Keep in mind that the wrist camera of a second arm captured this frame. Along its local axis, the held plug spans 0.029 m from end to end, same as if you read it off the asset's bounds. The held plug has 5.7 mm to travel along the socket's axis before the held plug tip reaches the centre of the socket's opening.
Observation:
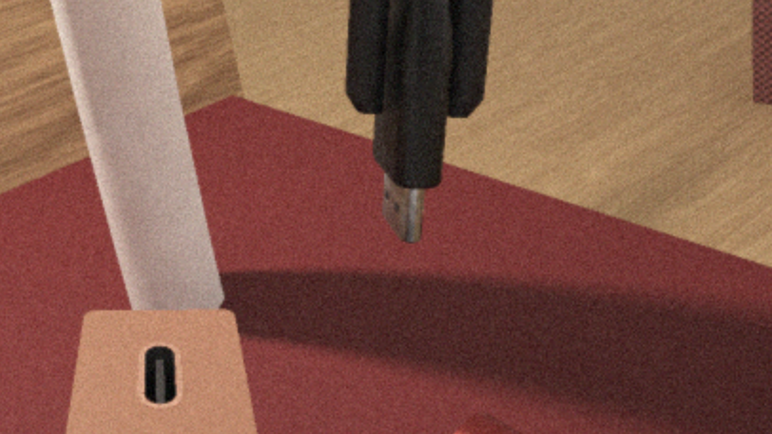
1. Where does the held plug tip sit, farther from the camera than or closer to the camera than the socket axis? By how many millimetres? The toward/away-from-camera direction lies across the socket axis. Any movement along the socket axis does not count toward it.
23.7 mm farther
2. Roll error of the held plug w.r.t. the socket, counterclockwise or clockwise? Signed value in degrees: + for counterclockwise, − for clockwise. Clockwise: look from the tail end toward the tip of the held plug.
+0.5
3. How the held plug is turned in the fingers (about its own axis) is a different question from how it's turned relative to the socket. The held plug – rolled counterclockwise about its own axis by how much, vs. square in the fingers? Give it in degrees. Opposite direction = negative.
+12.5
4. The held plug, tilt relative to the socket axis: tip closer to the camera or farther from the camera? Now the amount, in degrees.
0.2 degrees farther
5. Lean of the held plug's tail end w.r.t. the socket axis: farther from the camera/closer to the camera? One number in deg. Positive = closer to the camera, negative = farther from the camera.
+0.2
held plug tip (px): (400, 227)
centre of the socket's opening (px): (160, 373)
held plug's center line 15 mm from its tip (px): (409, 103)
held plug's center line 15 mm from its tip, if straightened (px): (409, 102)
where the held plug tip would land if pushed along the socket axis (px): (397, 272)
